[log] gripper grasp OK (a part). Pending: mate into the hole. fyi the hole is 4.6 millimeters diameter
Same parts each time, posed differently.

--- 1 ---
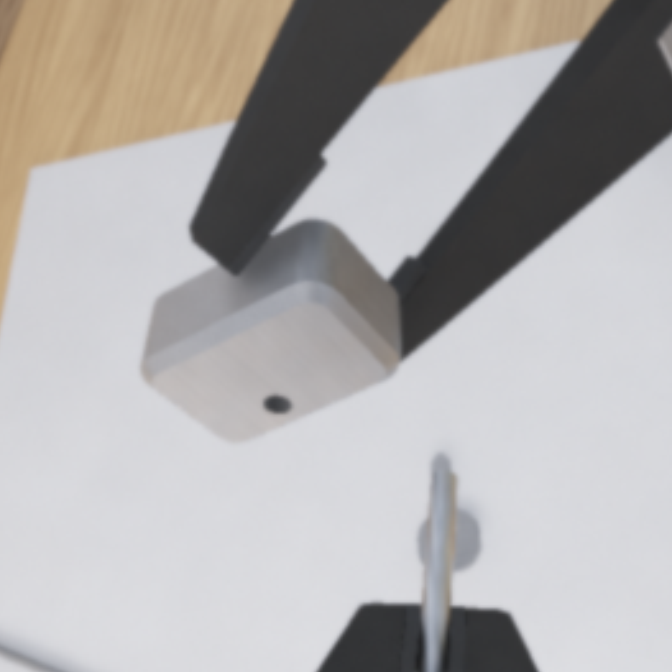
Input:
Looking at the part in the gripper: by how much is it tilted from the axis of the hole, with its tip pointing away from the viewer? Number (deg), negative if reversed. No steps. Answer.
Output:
-4
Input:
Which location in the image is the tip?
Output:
(444, 478)
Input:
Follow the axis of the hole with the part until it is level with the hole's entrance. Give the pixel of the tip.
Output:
(441, 395)

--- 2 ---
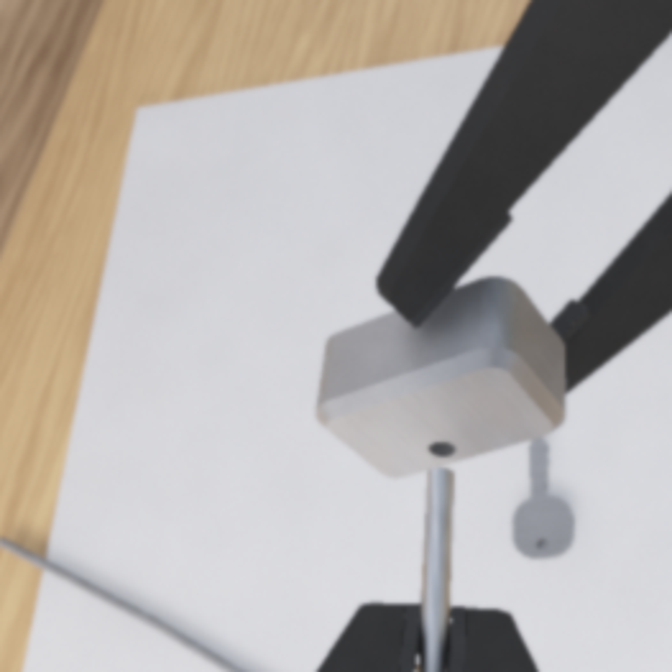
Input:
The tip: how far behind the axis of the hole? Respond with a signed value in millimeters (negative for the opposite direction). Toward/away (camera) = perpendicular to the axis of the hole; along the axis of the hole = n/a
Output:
-9
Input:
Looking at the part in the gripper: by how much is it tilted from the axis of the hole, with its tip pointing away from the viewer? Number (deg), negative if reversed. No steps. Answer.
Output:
-2
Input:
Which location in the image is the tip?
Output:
(441, 474)
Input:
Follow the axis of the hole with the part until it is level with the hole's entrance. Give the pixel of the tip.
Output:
(444, 418)

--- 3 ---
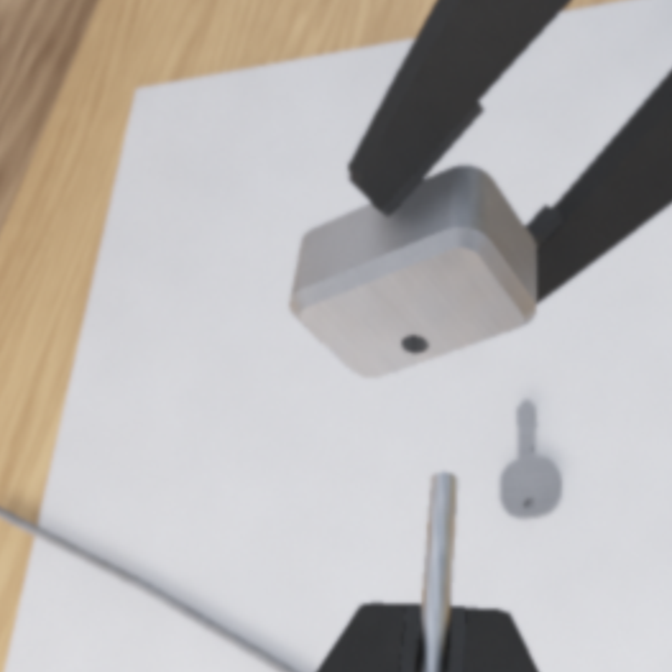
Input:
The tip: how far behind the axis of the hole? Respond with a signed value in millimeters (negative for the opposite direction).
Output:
0
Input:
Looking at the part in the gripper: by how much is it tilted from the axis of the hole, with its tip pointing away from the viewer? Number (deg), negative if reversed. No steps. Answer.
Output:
1
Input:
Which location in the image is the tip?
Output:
(444, 479)
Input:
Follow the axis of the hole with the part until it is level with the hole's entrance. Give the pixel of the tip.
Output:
(453, 348)

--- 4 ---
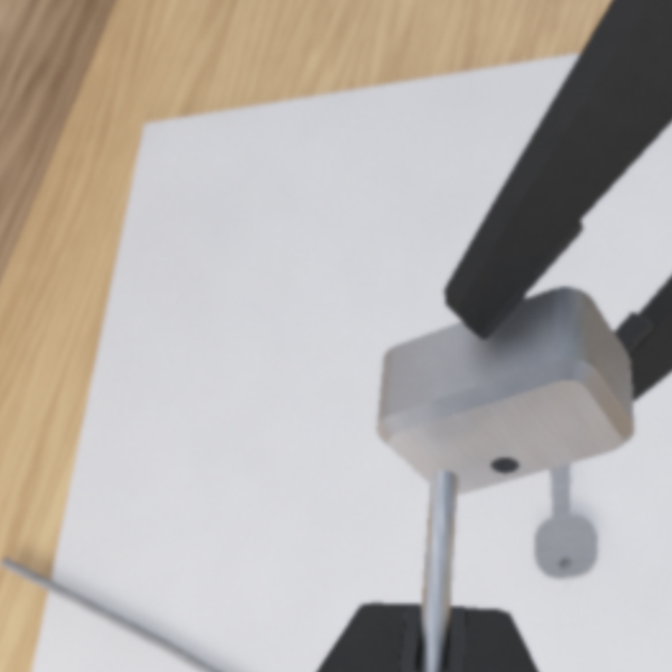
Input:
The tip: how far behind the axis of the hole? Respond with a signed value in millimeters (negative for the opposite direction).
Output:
-4
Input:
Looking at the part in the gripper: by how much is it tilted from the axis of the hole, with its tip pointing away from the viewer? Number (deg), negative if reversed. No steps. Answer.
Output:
0
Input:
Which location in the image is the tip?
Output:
(444, 478)
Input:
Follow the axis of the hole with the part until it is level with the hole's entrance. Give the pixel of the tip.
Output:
(445, 449)

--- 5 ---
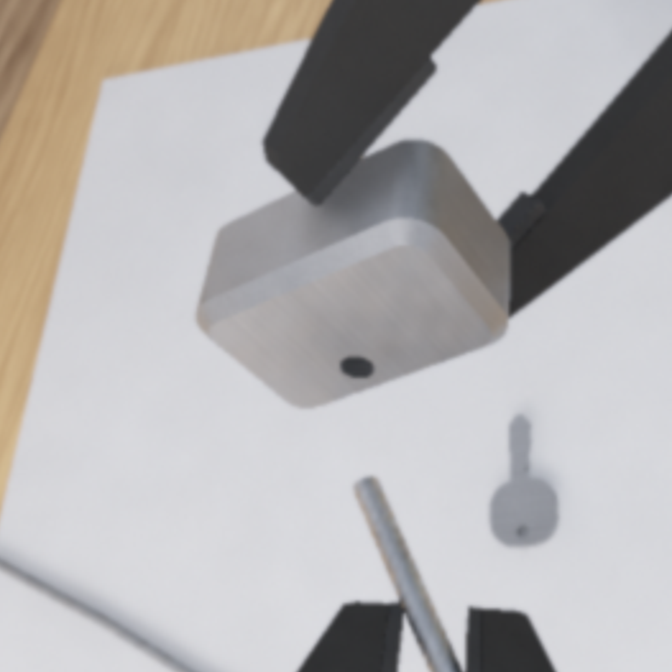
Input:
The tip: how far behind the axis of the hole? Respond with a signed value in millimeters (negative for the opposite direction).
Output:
22
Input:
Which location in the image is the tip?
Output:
(365, 484)
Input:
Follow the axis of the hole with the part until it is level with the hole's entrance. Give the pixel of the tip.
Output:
(368, 460)

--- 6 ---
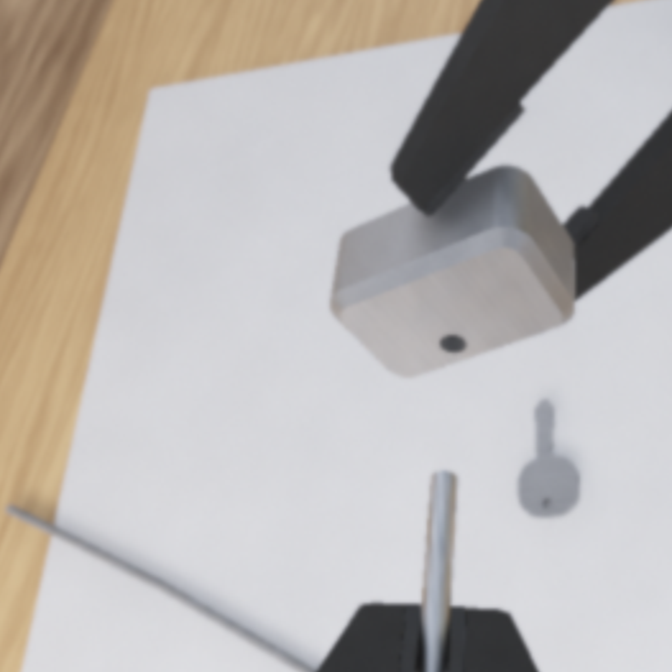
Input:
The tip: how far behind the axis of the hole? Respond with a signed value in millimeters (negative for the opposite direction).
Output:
0
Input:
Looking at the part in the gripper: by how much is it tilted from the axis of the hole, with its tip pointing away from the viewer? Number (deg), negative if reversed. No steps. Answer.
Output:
0
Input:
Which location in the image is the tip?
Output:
(444, 478)
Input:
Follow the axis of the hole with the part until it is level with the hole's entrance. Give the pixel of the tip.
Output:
(453, 344)

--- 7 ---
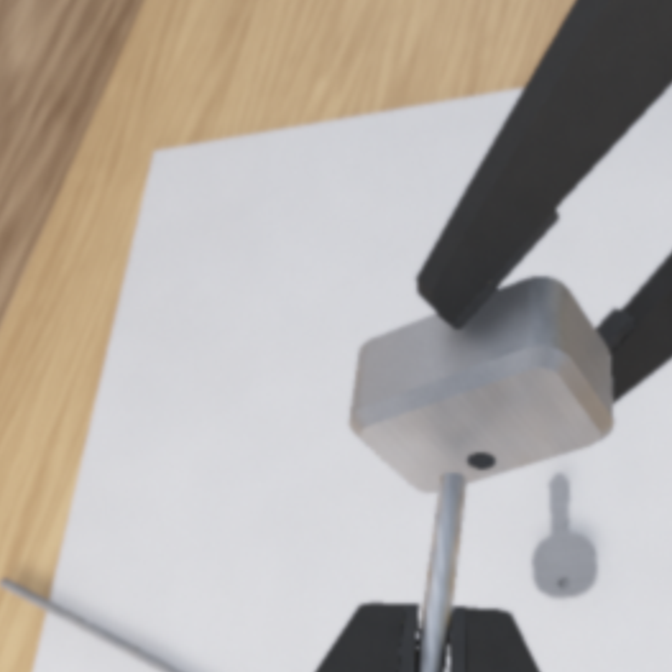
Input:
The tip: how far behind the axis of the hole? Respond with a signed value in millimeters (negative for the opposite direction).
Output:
0
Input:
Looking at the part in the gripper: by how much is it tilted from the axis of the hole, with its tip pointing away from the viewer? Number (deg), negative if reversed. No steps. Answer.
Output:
-1
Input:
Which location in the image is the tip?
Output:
(453, 480)
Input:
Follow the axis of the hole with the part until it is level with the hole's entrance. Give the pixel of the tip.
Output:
(454, 459)

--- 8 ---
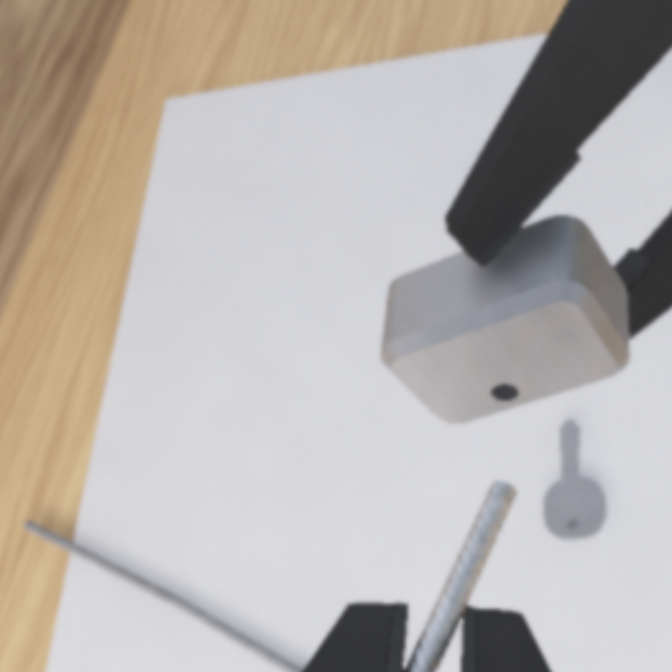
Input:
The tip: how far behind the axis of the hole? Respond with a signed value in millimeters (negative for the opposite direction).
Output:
-1
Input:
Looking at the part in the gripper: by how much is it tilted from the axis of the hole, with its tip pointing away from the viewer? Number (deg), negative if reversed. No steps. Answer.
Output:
2
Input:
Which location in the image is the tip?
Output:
(504, 489)
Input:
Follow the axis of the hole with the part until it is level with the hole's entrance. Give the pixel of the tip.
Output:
(506, 387)
